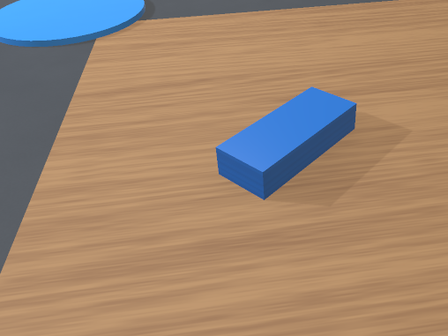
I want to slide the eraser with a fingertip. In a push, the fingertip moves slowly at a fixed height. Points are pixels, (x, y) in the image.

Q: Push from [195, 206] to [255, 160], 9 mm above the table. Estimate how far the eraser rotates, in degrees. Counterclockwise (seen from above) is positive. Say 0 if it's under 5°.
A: 0
